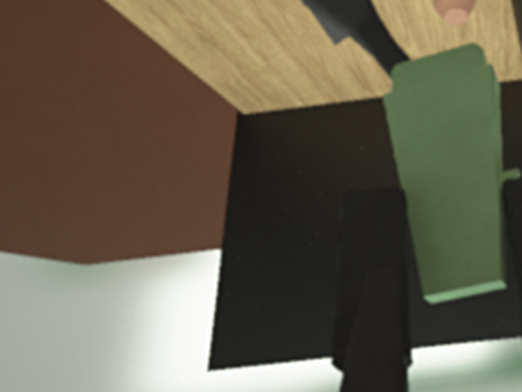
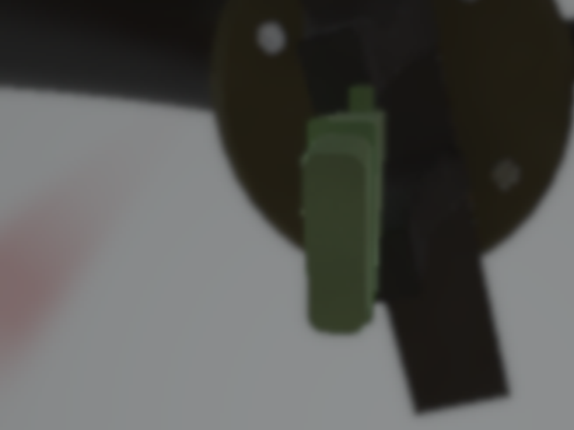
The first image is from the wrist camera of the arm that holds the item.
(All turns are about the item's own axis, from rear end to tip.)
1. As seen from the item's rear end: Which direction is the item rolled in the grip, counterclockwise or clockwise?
counterclockwise
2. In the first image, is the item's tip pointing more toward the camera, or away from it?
away
